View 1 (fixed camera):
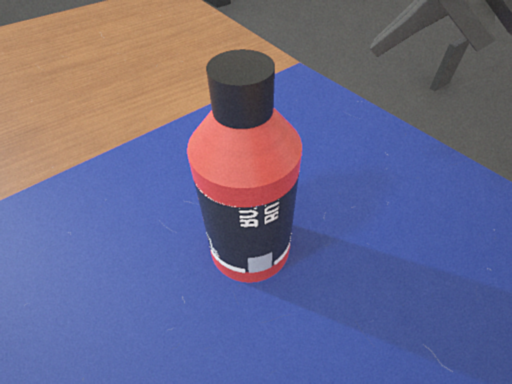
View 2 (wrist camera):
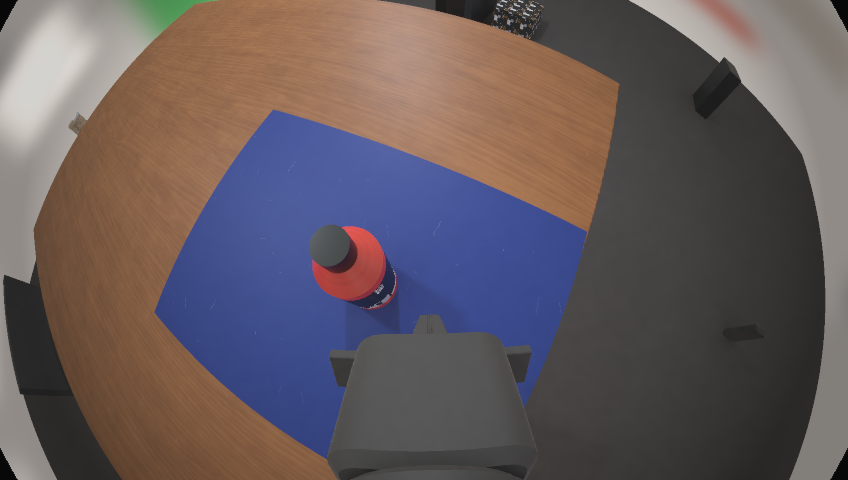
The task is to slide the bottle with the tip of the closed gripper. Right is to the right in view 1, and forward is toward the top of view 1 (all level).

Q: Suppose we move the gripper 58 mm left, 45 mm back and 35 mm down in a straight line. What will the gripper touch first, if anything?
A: The bottle
